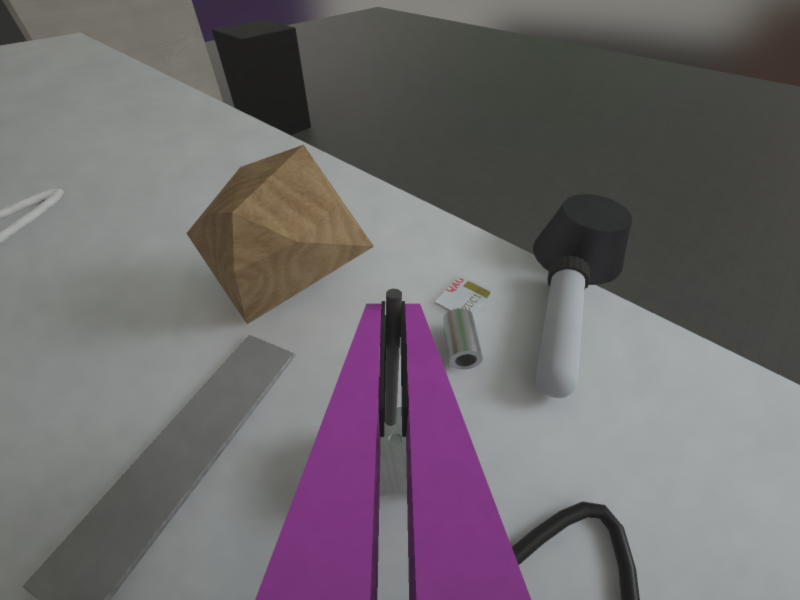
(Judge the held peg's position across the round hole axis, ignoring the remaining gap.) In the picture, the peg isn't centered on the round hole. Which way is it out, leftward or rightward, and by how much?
Leftward, 1.9 mm

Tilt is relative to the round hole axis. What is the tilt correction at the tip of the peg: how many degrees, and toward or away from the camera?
9.3° away from the camera

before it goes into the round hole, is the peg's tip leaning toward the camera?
yes

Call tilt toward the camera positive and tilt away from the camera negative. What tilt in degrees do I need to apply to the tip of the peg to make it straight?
-9.3°

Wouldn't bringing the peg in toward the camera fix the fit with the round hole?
Yes
